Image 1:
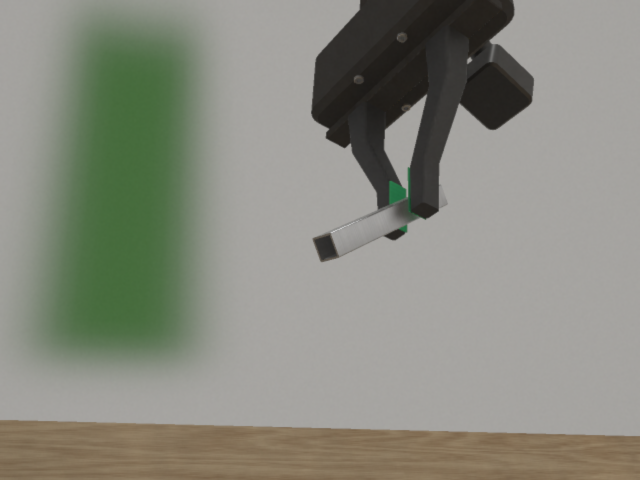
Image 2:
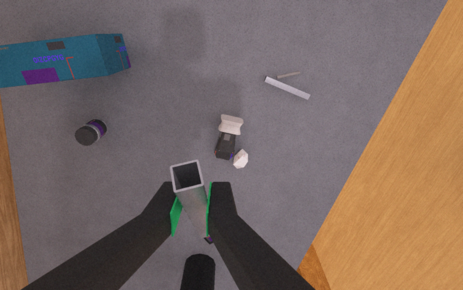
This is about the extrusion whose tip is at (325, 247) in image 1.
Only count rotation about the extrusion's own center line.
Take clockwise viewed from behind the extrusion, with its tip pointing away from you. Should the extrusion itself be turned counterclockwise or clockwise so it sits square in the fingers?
Clockwise
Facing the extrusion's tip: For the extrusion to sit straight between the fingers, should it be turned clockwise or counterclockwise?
Counterclockwise
